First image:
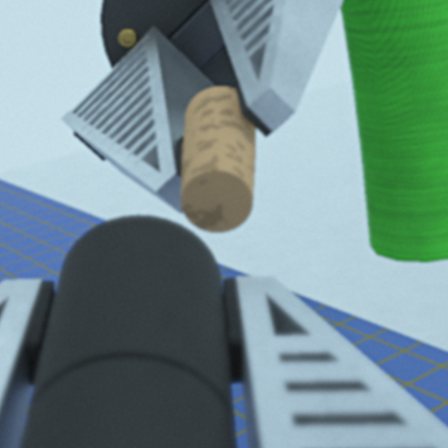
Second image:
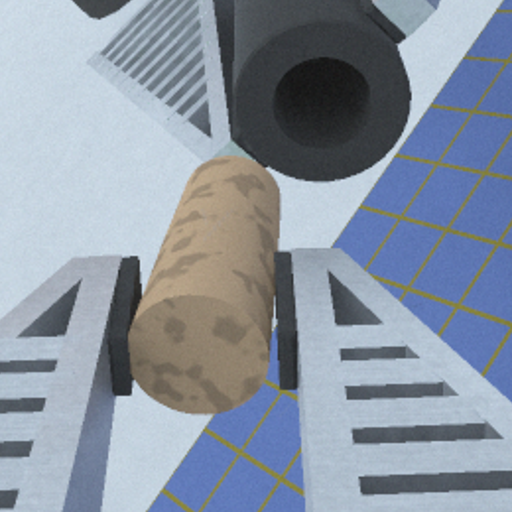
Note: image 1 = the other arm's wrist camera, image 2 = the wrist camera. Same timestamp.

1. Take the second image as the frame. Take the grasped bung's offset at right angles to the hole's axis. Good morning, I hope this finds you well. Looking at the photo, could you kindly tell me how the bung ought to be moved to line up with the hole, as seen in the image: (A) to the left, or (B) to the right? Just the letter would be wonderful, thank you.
B

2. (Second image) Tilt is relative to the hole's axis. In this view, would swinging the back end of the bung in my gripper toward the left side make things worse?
Yes

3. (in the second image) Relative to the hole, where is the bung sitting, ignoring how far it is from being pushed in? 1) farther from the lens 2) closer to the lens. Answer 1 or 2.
1

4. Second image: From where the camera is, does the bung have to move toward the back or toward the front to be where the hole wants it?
front

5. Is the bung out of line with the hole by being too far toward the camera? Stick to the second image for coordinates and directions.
No
